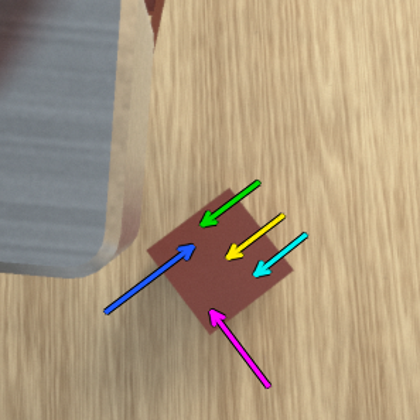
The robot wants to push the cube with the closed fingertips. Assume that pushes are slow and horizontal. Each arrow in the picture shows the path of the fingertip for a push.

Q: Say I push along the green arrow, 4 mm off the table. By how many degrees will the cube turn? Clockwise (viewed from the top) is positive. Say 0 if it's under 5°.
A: -27
